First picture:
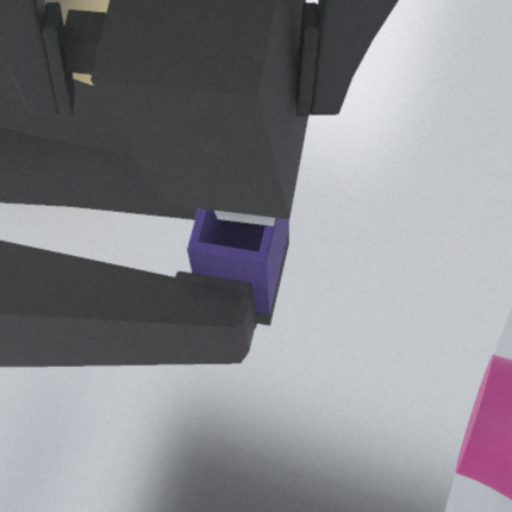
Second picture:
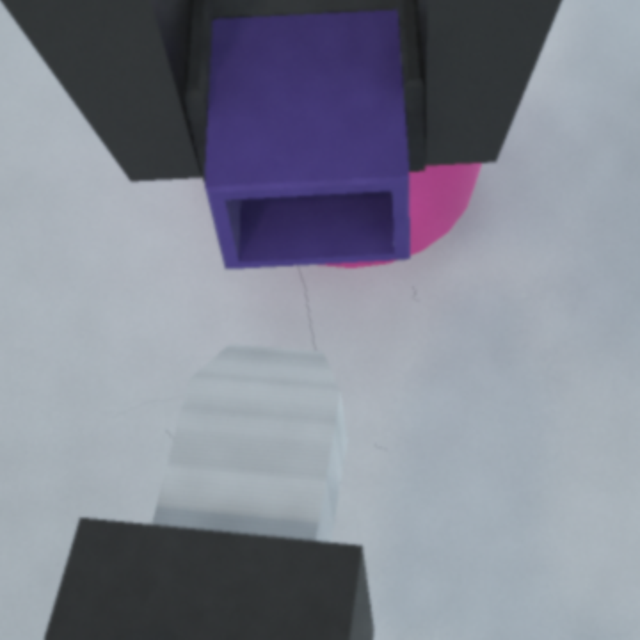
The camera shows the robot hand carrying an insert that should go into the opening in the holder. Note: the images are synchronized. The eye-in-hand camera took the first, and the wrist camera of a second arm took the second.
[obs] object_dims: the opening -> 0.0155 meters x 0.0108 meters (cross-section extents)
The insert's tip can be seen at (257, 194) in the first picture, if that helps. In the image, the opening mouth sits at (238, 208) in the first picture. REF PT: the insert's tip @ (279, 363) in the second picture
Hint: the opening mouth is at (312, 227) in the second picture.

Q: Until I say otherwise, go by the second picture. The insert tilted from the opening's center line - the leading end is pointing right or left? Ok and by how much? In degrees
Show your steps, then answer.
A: Leading end at (279, 363)
20 mm back along its center line: (236, 572)
If it were straight, that would be at (278, 578)
The difference has a component of 41.8 px left
At about 12.1 px/mm, that's 41.8 / 12.1 = 3.5 mm
Its back end leans asin(3.5 / 20) = 10° that way, so its leading end points right
Answer: 10° right
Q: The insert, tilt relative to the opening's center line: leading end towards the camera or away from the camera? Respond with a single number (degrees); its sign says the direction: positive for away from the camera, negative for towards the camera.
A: 2
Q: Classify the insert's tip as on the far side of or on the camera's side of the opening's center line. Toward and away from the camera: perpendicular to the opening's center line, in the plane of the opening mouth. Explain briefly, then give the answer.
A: The second picture: leading end at (279, 363), opening at (312, 227)
The first picture: leading end at (257, 194), opening at (238, 208)
Let g be the gap along the axis, d the offset away from the second picture's camera, and s the offset to the right in the second picture
s ≈ -3.2 mm
In the second picture it looks 12.6 mm out along the axis: 0.83 g + 0.56 d + 0.01 s = 12.6
In the first picture it looks 3.4 mm across the axis (right is positive): 0.92 d + 0.38 s = 3.4
Solving: g = 11.8 mm, d = 5.0 mm
Answer: Far side
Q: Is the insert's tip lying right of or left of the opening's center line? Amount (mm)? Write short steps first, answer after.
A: Leading end at (279, 363), opening at (312, 227)
Gap along the axis ≈ 11.9 mm
Pushed straight in, it lands at (280, 256)
Its miss has a component of 32.6 px left
Scale that way ≈ 10.3 px/mm
Offset = 32.6 / 10.3 = 3.2 mm
Answer: 3.2 mm left
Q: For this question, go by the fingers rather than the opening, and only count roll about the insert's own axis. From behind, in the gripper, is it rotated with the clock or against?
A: with
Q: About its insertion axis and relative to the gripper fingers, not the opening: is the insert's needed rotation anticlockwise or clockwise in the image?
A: anticlockwise
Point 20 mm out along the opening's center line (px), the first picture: (230, 142)
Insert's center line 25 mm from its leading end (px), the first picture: (234, 124)
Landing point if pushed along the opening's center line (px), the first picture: (259, 230)
